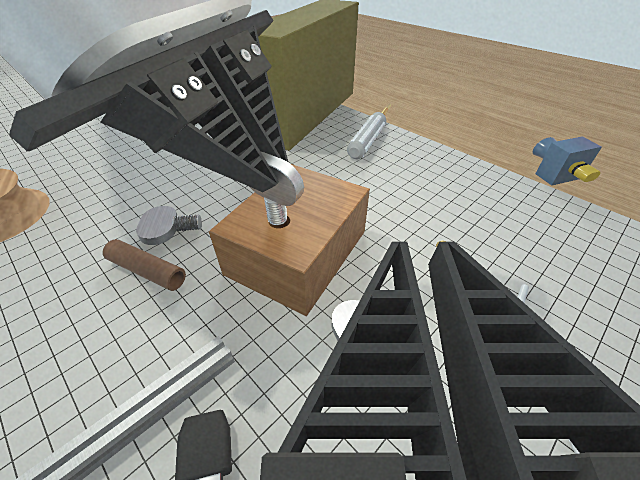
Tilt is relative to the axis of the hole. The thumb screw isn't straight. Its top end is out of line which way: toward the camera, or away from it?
toward
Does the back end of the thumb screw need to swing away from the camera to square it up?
Yes
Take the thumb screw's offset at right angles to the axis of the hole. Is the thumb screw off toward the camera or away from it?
away
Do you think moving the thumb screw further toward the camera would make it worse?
No
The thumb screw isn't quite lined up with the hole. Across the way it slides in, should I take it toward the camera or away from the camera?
toward
